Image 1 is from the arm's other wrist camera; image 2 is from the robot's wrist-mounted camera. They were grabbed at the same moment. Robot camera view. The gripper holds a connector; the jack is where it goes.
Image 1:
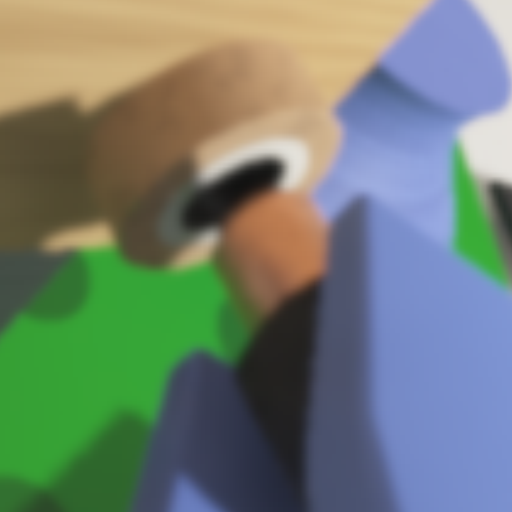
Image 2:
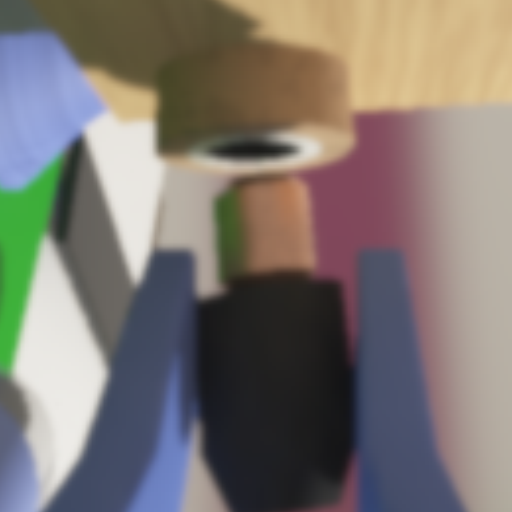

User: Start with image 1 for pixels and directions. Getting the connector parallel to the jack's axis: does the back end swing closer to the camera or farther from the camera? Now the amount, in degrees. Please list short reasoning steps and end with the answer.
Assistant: If it were straight, the connector would be seen about 67° from end-on
It's seen about 63° from end-on
Its back end leans 67 - 63 = 4° closer to the camera, so its tip points farther from the camera
Answer: Farther, 4 degrees

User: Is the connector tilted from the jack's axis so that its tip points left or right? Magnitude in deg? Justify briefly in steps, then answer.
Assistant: Tip at [254, 217]
10 mm back along its center line: [298, 293]
If it were straight, that would be at [294, 298]
The difference has a component of 5.8 px right
At about 9.99 px/mm, that's 5.8 / 9.99 = 0.6 mm
Its back end leans asin(0.6 / 10) = 3° that way, so its tip points left
Answer: Left, 3 degrees

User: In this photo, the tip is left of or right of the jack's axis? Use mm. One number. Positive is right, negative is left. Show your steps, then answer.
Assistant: Tip at [254, 217], jack at [234, 193]
Gap along the axis ≈ 3.6 mm
Pushed straight in, it lands at [240, 190]
Its miss has a component of 6.4 px right
Scale that way ≈ 9.4 px/mm
Offset = 6.4 / 9.4 = 0.7 mm
Answer: +0.7
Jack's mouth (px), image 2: [254, 151]
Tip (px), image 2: [258, 179]
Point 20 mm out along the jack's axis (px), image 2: [255, 315]
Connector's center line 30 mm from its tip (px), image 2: [281, 441]
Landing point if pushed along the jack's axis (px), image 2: [258, 152]
